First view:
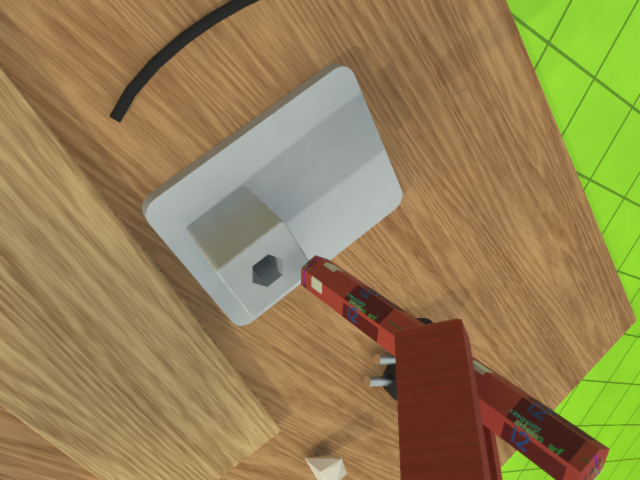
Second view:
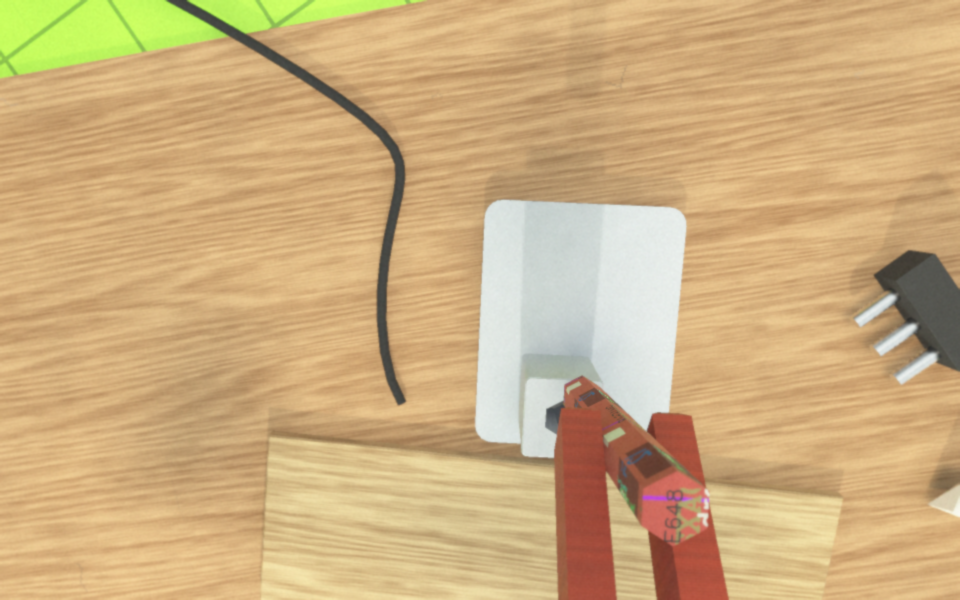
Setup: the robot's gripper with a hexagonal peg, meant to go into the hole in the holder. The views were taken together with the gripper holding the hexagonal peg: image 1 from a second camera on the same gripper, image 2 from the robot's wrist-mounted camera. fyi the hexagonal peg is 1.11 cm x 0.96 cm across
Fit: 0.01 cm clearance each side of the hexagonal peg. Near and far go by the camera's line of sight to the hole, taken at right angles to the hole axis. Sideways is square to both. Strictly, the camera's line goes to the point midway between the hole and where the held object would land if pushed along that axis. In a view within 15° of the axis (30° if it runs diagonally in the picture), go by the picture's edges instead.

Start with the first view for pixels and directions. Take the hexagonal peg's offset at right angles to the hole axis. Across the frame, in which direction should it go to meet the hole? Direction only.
left
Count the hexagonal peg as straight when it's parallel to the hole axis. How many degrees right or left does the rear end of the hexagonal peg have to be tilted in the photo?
7° left.
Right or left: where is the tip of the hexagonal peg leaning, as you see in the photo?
left
